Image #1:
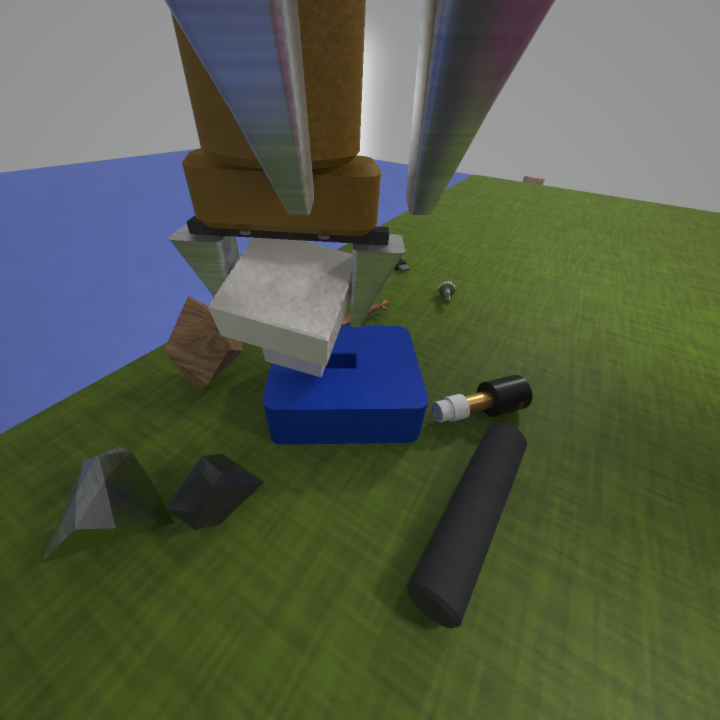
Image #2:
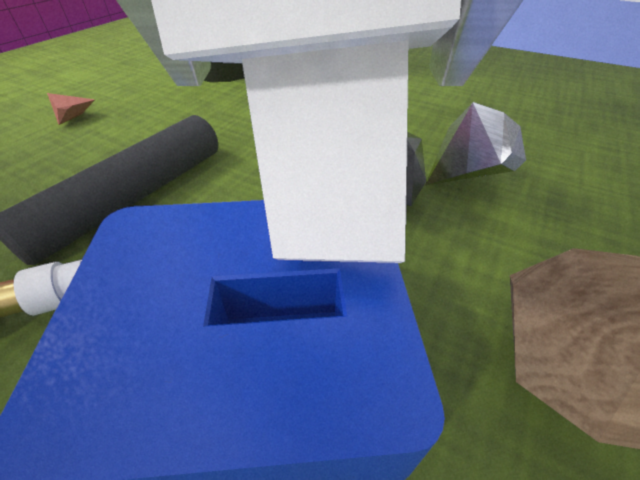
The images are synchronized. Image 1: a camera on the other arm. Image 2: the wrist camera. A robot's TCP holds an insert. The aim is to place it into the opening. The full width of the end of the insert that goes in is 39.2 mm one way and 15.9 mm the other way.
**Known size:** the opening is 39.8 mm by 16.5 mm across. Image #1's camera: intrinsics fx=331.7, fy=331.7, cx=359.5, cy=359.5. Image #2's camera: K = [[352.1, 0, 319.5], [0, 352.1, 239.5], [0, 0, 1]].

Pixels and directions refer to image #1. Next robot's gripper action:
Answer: Tilt the insert's rear end 21.1 deg away from the camera, pivoting on its leading end. Twist it 16.0 deg counterclockwise, as seen from its rear end. Move the insert 21.7 mm right and 7.9 mm away from the camera. Then guide it straight in.
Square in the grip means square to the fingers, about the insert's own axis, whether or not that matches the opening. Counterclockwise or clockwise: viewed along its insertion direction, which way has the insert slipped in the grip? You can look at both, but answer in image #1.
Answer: It has slipped clockwise in the grip.
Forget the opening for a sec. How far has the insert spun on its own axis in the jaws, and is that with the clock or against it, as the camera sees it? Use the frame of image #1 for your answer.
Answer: 12.2 degrees with the clock
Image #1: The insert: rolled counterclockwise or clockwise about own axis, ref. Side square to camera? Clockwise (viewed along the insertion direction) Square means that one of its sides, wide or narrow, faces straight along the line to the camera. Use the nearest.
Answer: clockwise
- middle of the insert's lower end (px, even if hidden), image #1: (297, 360)
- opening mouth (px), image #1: (328, 360)
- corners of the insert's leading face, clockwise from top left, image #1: (275, 344), (326, 359), (320, 376), (268, 361)
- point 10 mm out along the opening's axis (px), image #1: (328, 349)
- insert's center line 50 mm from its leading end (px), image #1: (293, 316)
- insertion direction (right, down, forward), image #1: [-0.05, 0.77, 0.64]
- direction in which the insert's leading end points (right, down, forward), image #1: [-0.12, 0.49, 0.87]
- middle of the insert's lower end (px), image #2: (340, 250)
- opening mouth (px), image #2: (276, 295)
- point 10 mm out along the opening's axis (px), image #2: (273, 275)
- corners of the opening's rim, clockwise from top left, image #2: (214, 278), (337, 270), (343, 313), (207, 323)
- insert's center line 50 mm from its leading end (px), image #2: (328, 77)
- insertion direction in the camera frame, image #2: [0.00, 0.70, 0.71]
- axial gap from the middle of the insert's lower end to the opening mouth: 7.9 mm
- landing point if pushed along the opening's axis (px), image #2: (339, 267)
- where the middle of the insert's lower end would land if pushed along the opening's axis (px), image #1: (298, 369)
